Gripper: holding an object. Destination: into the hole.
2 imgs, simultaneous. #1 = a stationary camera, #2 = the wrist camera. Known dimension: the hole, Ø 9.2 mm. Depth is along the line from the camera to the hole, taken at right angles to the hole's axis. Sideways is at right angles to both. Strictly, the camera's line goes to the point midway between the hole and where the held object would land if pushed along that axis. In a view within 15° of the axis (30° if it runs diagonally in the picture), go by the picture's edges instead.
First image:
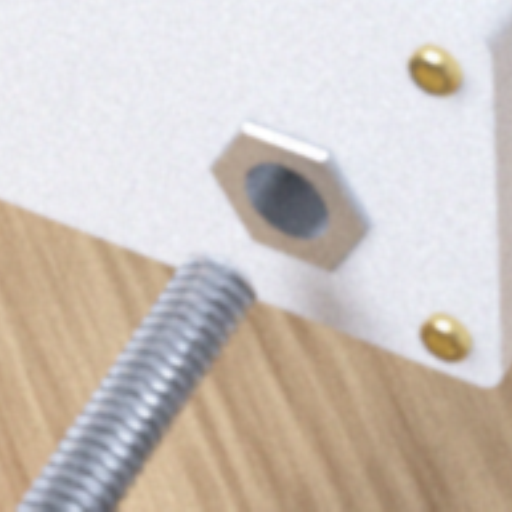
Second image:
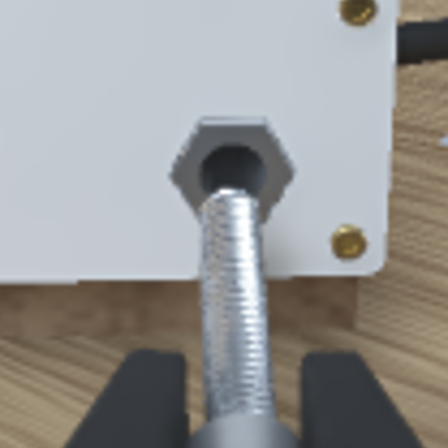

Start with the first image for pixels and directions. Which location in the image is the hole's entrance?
(286, 201)

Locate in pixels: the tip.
(224, 275)

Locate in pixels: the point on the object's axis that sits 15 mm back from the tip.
(138, 403)

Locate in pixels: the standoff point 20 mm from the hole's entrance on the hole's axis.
(172, 340)

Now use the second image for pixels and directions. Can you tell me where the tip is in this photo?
(229, 212)

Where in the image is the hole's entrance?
(232, 175)

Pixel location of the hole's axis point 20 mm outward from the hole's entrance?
(240, 235)

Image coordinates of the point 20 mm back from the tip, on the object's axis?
(234, 311)

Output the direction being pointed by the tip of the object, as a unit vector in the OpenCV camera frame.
[-0.07, -0.58, 0.81]

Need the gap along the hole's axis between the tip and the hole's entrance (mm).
9.8

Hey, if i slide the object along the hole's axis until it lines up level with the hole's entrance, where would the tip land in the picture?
(226, 184)

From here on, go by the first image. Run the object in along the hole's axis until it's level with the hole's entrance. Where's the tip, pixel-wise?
(279, 208)

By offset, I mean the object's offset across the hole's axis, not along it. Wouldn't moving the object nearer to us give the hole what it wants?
Yes

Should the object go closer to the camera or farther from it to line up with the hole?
Closer

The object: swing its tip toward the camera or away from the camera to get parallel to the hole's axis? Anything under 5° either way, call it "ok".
away

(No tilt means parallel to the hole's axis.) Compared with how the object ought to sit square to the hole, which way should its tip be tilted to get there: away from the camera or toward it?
Away from the camera
